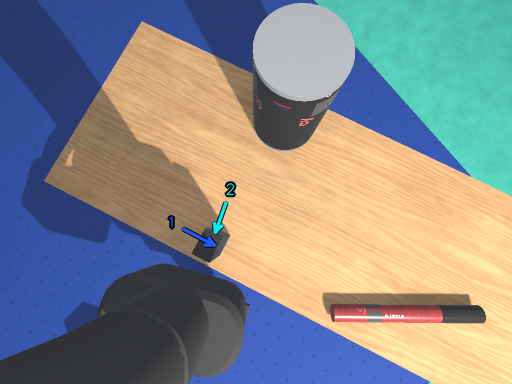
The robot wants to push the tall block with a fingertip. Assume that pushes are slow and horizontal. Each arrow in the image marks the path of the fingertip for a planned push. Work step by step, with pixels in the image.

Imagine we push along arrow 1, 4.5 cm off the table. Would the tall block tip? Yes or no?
Center of mass: (213, 243)
Path: (183, 229) to (214, 245)
The push is 4.5 cm up, and the edge of the base is 0.8 cm past the center of mass.
Tipping takes table friction over about 0.2, and most tables have more.
Answer: Yes
